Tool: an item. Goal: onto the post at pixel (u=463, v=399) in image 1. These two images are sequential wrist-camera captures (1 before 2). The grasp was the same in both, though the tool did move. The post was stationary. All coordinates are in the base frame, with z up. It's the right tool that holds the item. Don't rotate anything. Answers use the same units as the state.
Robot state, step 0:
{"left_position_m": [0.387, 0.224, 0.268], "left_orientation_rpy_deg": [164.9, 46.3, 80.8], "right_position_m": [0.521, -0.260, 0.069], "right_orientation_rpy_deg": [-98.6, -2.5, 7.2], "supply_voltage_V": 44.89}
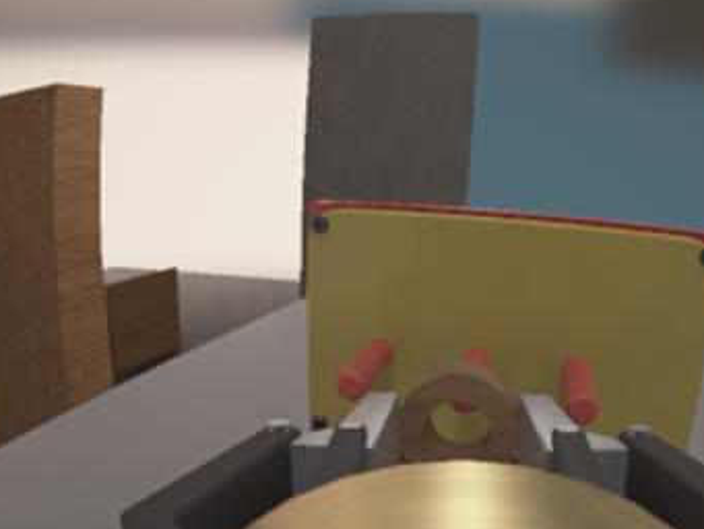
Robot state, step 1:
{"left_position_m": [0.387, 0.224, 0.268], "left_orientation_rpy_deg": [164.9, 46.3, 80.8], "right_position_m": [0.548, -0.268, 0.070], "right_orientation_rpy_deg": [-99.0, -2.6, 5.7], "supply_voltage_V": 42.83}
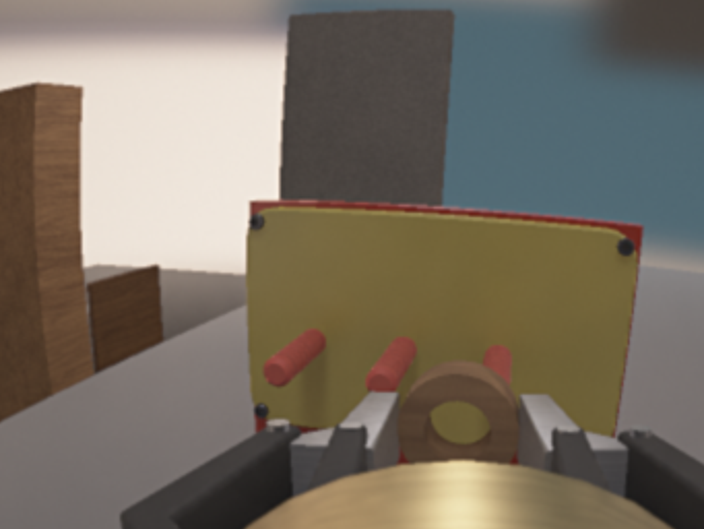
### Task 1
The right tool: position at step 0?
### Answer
[0.521, -0.260, 0.069]
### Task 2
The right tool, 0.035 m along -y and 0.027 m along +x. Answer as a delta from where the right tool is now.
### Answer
[0.027, -0.035, 0.000]
